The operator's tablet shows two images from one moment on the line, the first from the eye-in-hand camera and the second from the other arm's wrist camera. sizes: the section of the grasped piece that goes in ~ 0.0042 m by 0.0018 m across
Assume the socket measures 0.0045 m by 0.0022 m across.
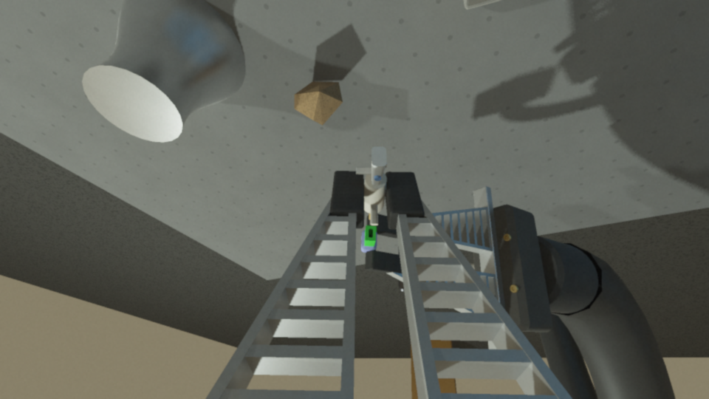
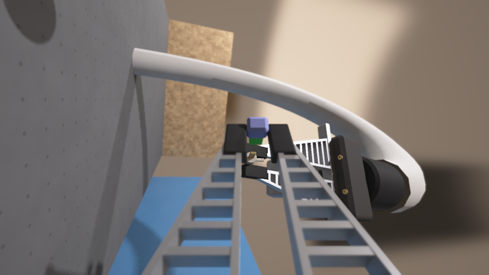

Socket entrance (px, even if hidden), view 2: [255, 140]
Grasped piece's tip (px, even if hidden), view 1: [371, 215]
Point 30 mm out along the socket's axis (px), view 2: [253, 155]
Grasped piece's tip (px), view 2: [253, 152]
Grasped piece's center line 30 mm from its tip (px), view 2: [248, 163]
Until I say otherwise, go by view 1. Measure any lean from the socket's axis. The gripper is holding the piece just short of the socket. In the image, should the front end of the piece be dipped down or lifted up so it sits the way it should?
up
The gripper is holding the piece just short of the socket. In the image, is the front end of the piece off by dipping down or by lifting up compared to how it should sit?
down
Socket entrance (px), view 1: [370, 233]
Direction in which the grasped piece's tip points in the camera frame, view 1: [0.00, 0.45, 0.89]
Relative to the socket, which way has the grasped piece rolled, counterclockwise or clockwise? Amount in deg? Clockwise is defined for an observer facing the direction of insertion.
Hard to tell from this view: somewhere between 4° clockwise and 24° counterclockwise. I'd look again from closer, or from another side.
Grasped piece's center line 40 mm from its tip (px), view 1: [378, 159]
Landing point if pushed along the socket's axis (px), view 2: [255, 138]
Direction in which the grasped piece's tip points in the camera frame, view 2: [0.10, -0.36, -0.93]
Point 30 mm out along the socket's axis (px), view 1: [374, 214]
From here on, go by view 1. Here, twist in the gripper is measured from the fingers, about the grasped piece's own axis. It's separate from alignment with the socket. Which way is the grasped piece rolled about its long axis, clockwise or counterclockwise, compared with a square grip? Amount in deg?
Hard to tell from this view: probably between 11° clockwise and 17° counterclockwise. A closer look or another angle would help.
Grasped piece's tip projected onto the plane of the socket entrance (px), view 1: [368, 232]
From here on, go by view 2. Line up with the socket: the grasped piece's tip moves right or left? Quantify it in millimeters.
0 mm
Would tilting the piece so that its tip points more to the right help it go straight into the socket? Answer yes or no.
no
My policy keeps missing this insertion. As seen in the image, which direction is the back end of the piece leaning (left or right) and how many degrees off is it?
Left, 6 degrees
